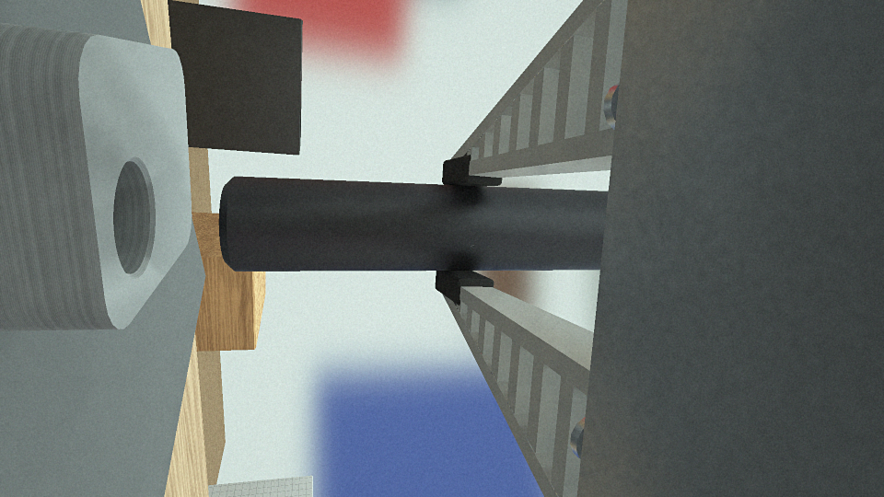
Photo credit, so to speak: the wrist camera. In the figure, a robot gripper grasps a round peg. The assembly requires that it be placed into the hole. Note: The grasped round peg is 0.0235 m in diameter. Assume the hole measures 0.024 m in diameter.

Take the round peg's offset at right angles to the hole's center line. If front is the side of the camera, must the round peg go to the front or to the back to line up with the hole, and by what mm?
To the front, 11.7 mm.
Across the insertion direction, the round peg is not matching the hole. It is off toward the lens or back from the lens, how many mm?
Back from the lens, 11.7 mm.
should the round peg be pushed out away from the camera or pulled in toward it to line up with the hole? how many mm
pulled in toward the camera, 11.7 mm
